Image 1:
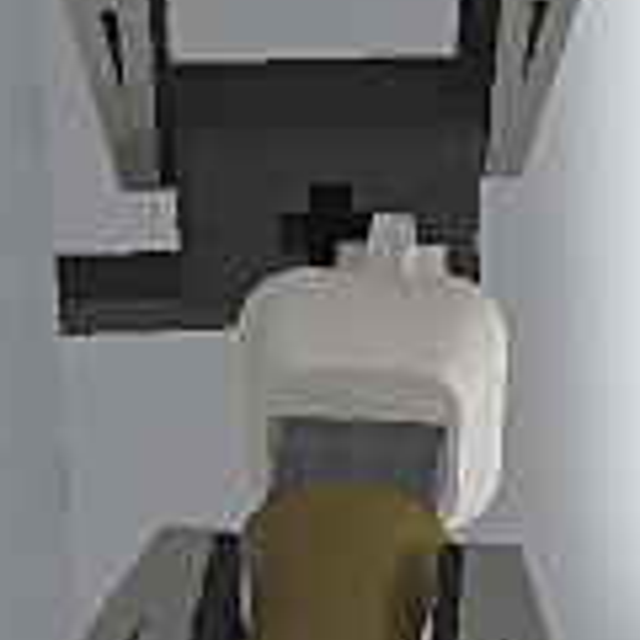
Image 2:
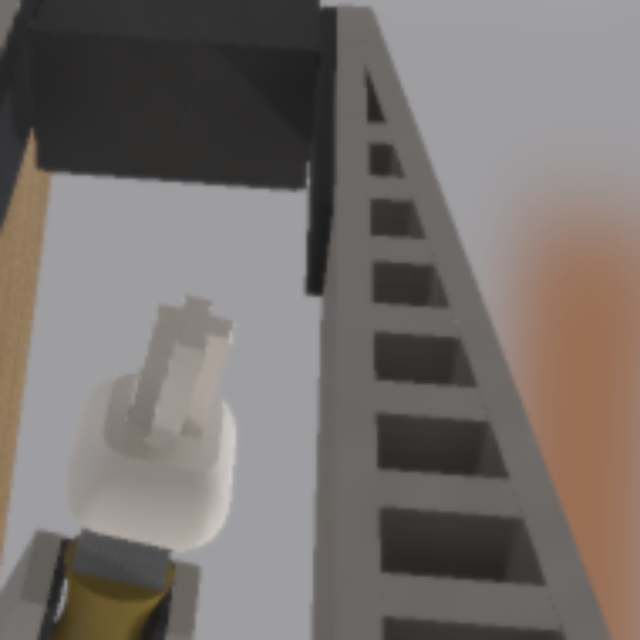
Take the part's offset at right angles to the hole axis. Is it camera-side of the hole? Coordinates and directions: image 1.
Yes.

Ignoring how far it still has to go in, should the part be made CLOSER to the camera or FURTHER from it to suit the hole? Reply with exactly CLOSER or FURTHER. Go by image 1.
FURTHER

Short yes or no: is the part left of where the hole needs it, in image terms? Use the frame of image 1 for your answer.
No

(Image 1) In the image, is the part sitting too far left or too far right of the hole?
Right

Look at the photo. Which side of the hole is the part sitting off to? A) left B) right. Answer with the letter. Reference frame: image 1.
B

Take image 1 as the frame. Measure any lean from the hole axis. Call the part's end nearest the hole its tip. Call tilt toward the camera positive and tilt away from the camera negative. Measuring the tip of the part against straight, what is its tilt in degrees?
-3°

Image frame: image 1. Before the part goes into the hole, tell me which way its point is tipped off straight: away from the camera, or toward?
Away

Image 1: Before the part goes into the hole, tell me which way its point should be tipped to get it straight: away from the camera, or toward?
Toward

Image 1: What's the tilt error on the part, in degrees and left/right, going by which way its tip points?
11° right

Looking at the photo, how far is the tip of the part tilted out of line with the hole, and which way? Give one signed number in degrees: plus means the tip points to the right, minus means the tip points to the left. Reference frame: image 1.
11°
